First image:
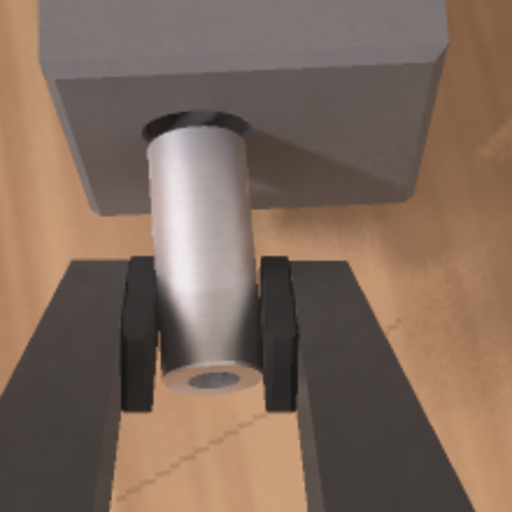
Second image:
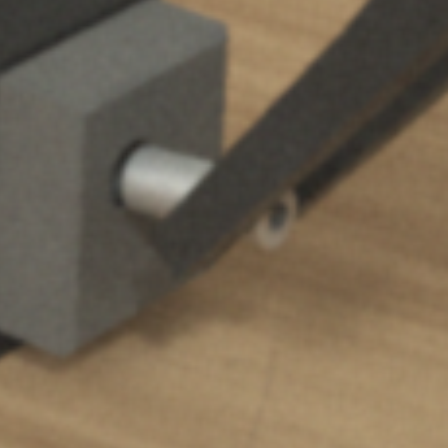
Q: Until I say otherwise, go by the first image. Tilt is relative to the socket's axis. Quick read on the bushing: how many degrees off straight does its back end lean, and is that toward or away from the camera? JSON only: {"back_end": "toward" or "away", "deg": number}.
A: {"back_end": "toward", "deg": 4}
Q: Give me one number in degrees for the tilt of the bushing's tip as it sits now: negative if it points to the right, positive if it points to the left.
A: +2°
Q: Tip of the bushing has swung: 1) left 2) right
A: 1
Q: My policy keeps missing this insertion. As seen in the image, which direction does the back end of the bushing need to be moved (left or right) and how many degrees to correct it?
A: Left, 2 degrees
